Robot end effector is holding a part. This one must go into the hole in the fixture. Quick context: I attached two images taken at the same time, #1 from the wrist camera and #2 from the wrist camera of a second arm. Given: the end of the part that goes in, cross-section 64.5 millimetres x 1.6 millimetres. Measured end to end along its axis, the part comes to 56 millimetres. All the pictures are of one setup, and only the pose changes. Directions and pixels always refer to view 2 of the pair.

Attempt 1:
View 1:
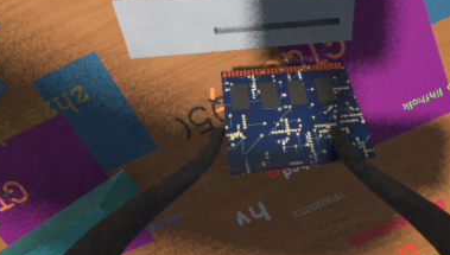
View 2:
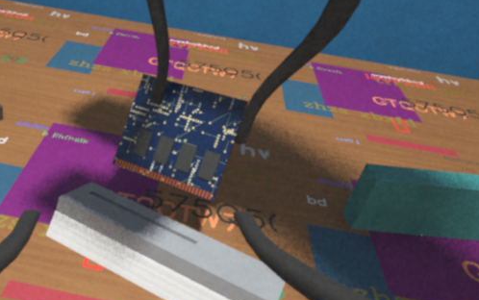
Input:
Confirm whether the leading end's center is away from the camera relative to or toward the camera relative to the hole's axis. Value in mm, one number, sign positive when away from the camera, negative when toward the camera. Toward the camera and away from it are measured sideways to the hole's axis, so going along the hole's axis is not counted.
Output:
15.6
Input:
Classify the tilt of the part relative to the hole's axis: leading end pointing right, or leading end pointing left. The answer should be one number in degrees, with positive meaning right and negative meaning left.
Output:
-3
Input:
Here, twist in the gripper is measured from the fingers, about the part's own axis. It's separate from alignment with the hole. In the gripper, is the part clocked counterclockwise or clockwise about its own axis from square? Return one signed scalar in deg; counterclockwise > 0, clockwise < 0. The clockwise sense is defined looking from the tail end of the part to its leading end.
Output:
-3
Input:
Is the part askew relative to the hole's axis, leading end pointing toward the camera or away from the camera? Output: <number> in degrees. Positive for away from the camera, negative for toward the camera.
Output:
-19
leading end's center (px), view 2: (160, 181)
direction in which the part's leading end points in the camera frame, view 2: [-0.33, 0.94, 0.05]
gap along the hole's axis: 16.1 mm

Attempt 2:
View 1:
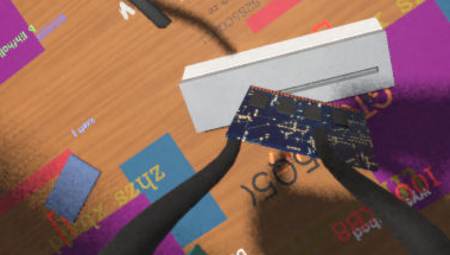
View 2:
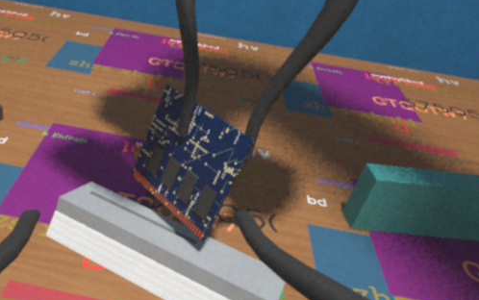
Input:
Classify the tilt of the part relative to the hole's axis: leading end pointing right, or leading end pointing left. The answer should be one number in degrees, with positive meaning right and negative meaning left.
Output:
-6
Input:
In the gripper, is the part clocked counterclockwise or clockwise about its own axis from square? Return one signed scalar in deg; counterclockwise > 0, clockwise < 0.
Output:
-10
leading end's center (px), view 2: (164, 205)
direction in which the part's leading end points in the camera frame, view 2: [-0.34, 0.86, 0.37]
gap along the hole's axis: 10.3 mm

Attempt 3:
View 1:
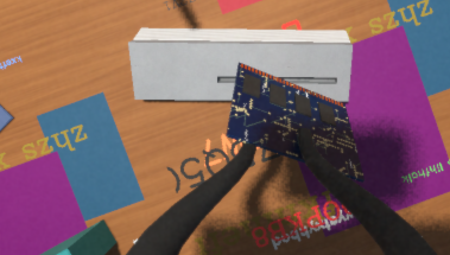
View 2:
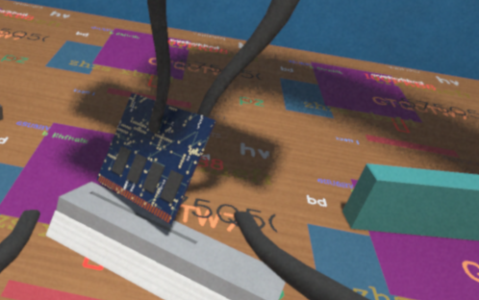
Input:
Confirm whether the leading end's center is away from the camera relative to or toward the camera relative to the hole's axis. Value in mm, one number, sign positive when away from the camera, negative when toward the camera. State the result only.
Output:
4.1
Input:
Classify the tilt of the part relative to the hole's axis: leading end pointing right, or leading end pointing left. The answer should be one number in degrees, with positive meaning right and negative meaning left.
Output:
-7
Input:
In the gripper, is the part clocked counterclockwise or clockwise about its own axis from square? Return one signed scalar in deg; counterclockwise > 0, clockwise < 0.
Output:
-24
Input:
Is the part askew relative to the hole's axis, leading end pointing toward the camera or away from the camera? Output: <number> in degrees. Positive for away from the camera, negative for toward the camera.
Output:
-17
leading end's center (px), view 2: (130, 200)
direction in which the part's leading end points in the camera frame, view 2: [-0.38, 0.92, 0.09]
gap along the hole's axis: 5.3 mm
